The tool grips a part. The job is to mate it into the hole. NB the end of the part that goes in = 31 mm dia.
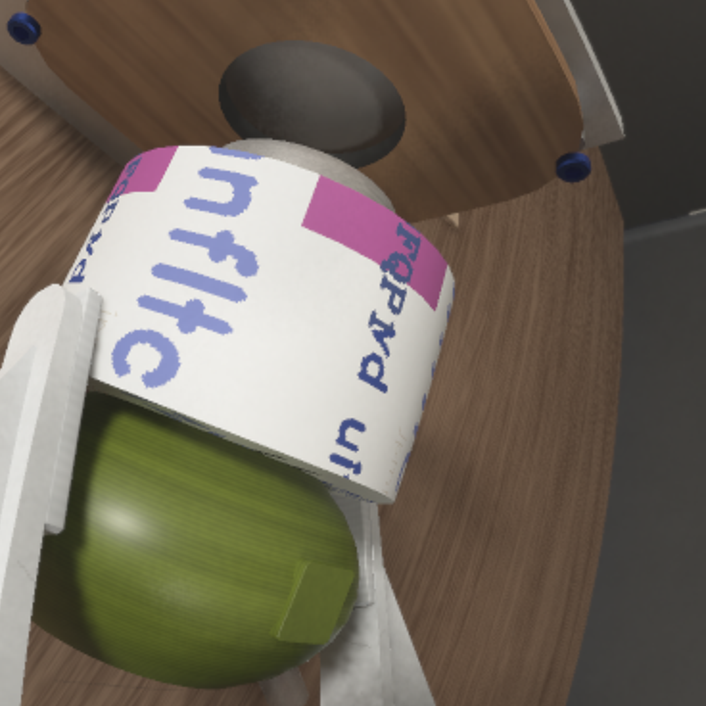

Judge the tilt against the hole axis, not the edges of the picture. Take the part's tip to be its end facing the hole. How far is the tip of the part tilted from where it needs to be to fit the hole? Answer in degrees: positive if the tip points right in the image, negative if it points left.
+7°
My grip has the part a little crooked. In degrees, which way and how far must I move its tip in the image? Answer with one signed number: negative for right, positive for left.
7°
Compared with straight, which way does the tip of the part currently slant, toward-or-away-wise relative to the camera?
Toward the camera
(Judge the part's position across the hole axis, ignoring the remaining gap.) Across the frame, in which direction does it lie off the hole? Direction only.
right
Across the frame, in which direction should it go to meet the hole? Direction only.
left
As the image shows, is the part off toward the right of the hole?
Yes
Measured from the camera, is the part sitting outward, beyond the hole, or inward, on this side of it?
Outward
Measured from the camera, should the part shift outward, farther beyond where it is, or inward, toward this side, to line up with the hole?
Inward
